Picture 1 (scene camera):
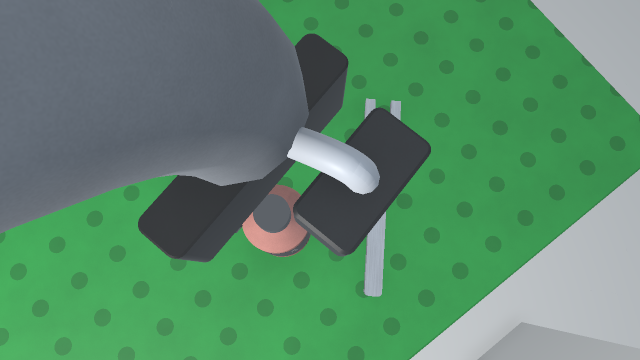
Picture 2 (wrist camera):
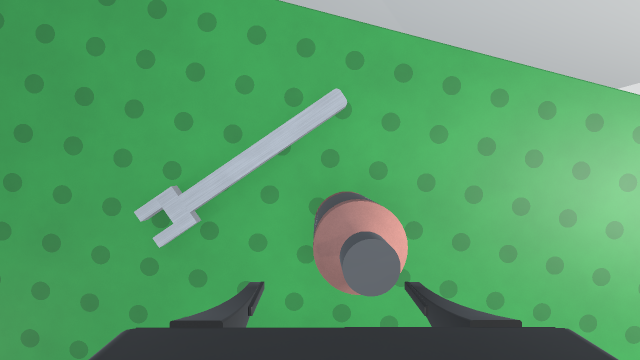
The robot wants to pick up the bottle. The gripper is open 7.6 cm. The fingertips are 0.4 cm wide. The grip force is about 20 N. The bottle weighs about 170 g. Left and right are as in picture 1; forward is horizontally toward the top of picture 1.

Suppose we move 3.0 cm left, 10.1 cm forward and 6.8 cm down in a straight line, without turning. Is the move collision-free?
Yes.
